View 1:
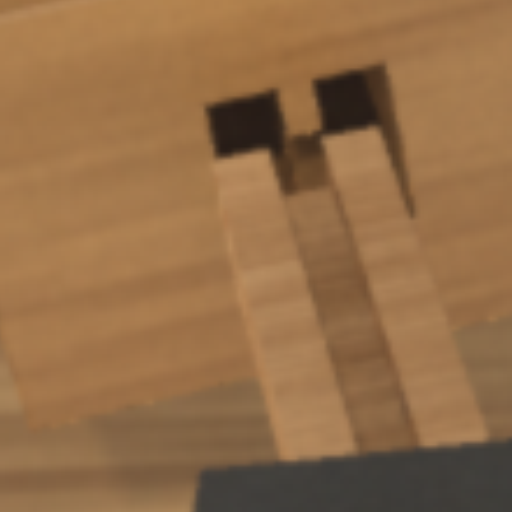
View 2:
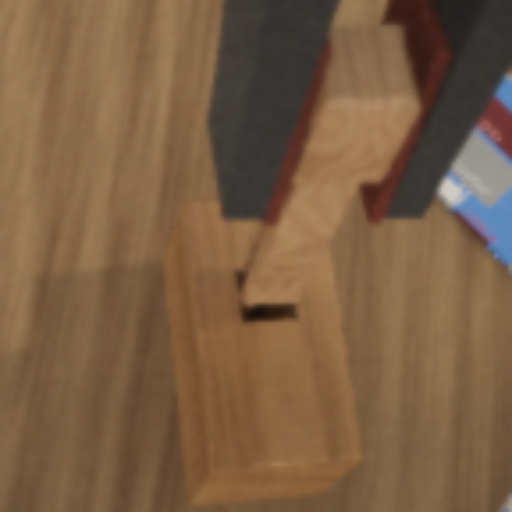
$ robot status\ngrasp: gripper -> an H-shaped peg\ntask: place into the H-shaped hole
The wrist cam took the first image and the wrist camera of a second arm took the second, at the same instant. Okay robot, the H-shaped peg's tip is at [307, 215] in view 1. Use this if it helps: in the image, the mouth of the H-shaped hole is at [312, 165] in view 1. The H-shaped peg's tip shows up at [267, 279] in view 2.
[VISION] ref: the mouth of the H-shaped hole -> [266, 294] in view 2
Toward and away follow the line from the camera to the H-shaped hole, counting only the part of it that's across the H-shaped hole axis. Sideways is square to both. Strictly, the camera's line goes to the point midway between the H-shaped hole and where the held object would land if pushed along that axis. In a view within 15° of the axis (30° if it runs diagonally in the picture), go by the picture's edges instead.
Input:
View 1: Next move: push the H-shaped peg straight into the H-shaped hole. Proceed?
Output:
No. Roll the H-shaped peg 2 degrees anticlockwise, as seen from its tail end. Move the H-shaped peg 1.1 mm to the right and 0.5 mm toward the viewer. Then guide it straight in.
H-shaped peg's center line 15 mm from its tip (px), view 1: [356, 374]
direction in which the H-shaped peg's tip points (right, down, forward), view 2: [0.01, 0.54, 0.84]
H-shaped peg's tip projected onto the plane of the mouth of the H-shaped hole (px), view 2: [262, 288]
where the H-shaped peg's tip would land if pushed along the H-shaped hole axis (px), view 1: [296, 178]
